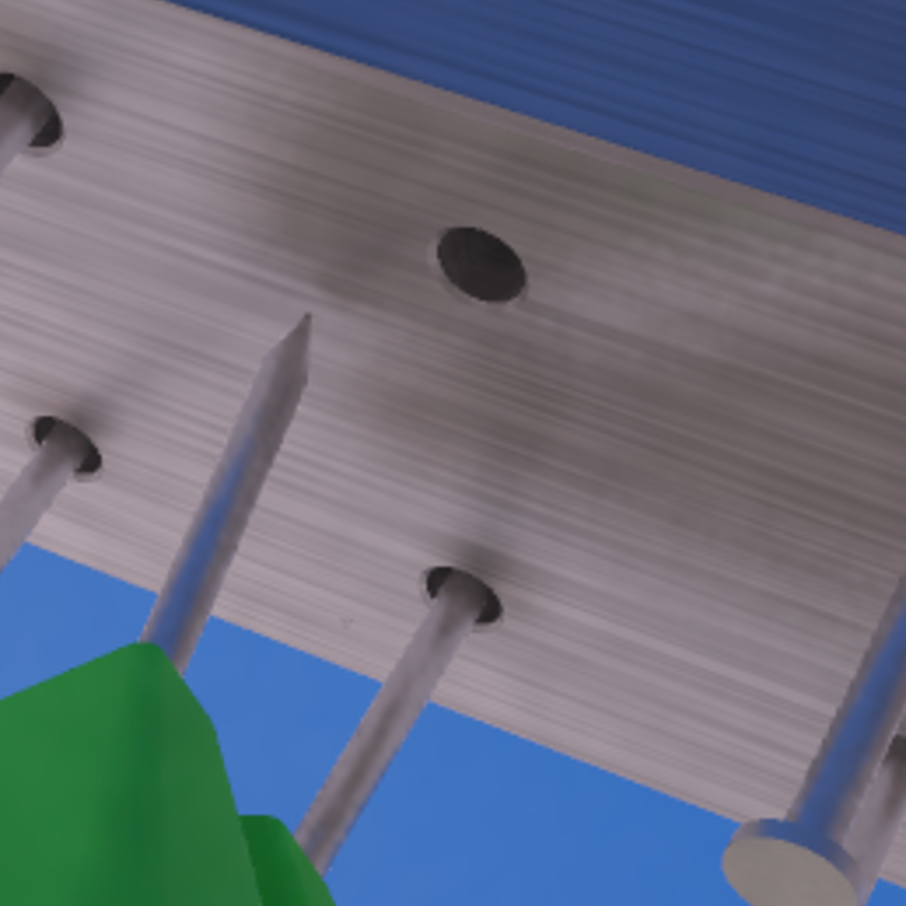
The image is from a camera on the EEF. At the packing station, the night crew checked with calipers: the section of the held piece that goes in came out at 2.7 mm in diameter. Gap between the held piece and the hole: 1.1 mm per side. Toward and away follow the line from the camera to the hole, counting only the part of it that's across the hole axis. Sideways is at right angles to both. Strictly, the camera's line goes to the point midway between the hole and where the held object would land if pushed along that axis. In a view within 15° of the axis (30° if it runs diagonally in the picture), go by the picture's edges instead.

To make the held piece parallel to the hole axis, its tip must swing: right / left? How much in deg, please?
Right, 9.2°

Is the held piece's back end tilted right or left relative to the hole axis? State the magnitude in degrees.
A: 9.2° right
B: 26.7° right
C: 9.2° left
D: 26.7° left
A

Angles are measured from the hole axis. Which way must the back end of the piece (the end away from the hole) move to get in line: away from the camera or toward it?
Toward it

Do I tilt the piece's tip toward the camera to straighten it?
No.

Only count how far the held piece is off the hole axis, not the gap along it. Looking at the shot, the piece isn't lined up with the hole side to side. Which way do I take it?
Right

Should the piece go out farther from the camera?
No
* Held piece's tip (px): (308, 315)
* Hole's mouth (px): (478, 269)
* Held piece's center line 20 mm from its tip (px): (173, 629)
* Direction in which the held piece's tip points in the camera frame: [0.34, -0.83, 0.45]
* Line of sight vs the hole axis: 49.0°
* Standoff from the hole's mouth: 2.0 mm
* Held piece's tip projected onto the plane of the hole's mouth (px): (325, 290)
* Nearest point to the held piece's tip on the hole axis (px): (461, 295)
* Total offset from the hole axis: 9.9 mm
